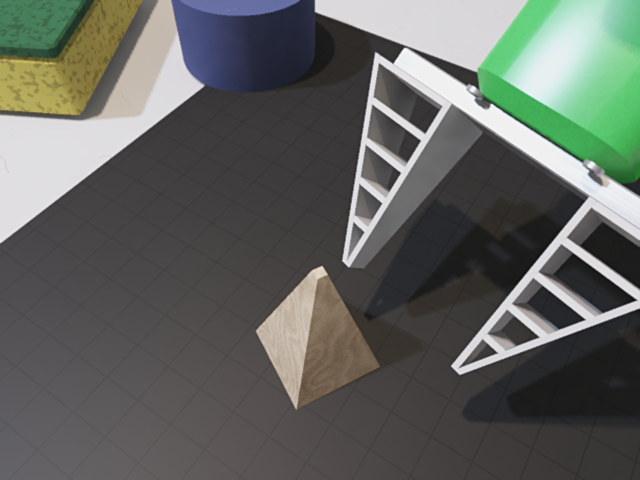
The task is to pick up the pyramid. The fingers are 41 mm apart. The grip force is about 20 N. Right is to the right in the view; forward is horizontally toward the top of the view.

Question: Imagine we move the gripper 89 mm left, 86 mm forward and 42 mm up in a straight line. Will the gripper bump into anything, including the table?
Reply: No.
